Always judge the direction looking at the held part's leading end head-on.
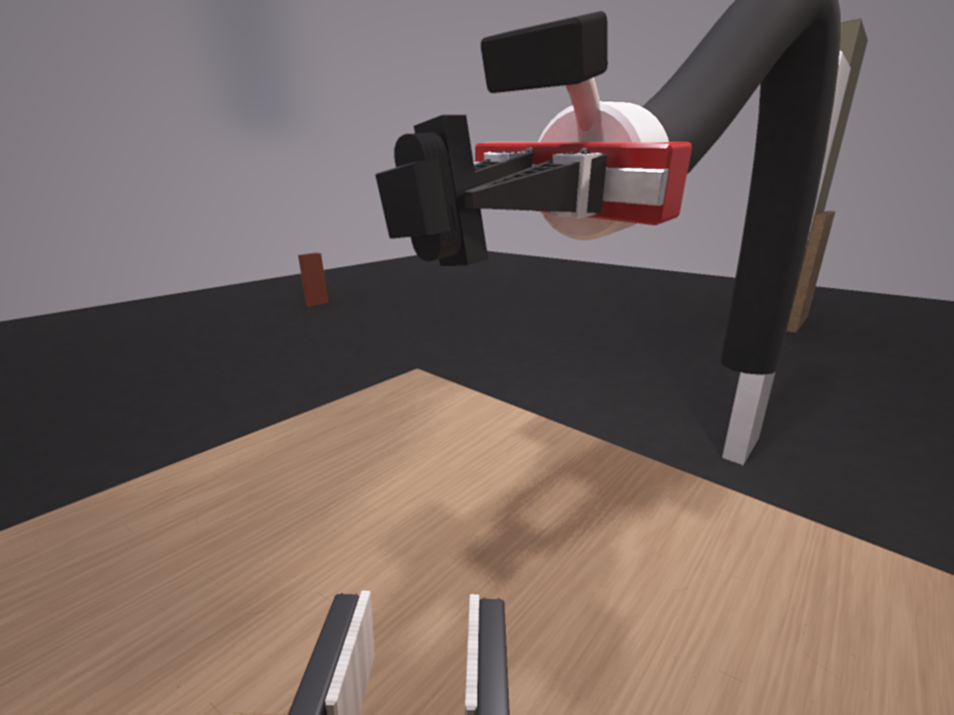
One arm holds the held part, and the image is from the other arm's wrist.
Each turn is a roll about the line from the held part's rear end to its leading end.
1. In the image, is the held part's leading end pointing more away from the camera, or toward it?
Toward

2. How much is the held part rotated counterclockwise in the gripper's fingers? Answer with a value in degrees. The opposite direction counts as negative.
11
